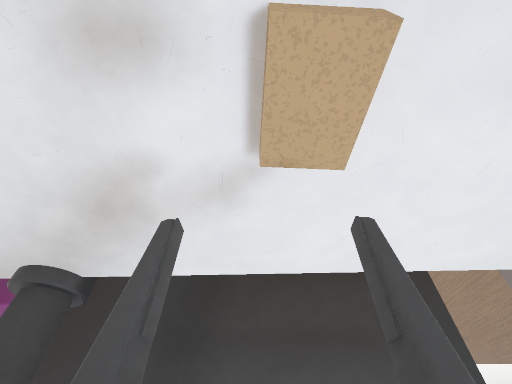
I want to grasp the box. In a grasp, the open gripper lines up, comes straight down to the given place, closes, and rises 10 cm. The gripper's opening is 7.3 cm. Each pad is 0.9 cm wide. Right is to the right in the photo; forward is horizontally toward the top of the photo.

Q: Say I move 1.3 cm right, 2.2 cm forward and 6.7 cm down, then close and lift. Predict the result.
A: A finger hits the box on the way in.

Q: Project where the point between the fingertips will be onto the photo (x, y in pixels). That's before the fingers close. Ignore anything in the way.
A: (289, 104)

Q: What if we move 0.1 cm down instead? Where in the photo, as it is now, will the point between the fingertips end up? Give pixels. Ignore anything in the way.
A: (265, 222)

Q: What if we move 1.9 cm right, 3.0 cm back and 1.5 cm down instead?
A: (298, 235)
